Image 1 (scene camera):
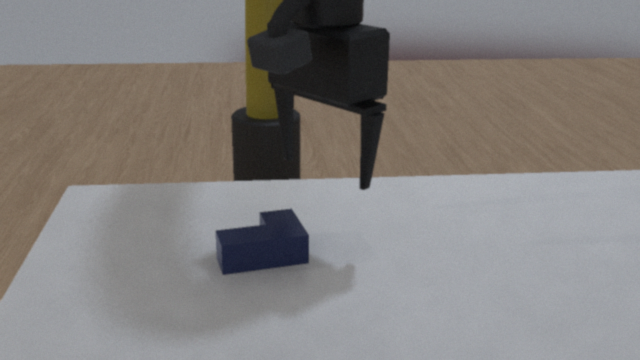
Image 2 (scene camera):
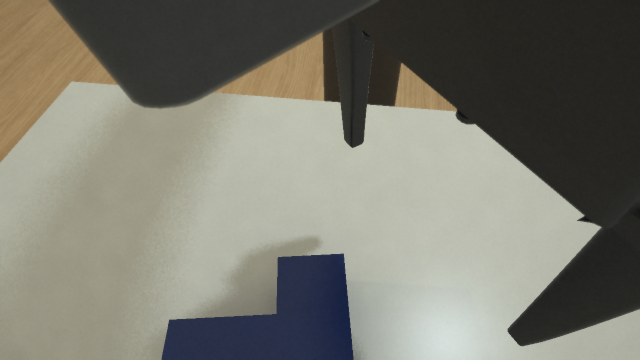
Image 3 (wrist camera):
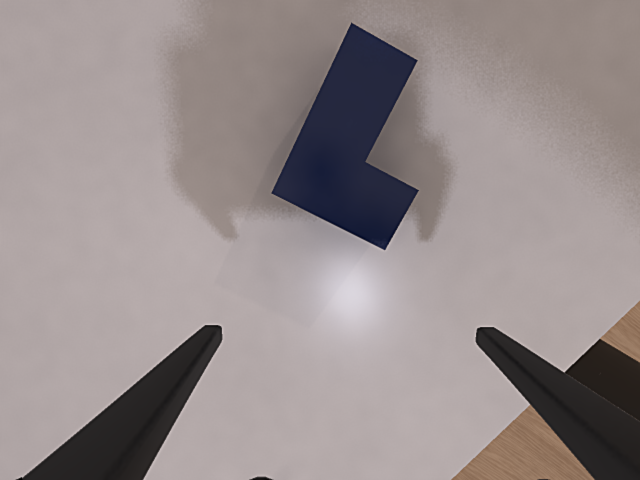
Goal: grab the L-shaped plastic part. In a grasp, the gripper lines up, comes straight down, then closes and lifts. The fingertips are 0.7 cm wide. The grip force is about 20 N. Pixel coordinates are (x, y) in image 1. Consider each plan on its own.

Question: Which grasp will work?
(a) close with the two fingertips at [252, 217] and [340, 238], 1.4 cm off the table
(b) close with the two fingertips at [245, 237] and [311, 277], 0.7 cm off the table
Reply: (b)
